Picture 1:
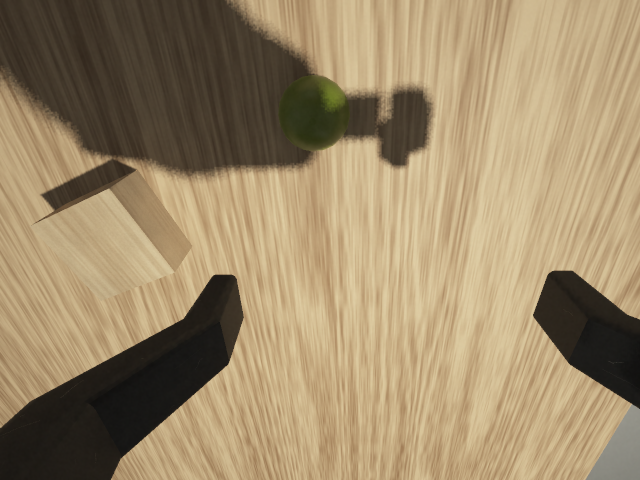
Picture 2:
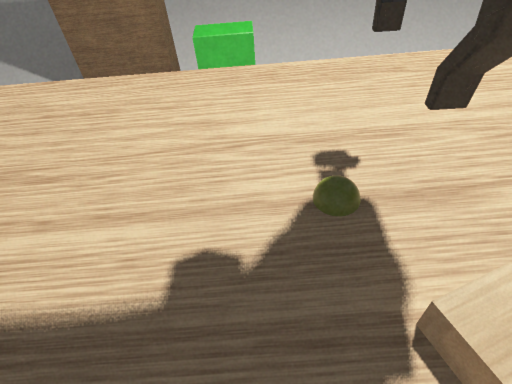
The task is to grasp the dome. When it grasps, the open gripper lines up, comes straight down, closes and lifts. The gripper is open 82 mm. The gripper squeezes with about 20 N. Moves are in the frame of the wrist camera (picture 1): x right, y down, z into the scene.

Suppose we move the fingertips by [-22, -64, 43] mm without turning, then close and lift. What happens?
It slips out of the fingers as they lift.
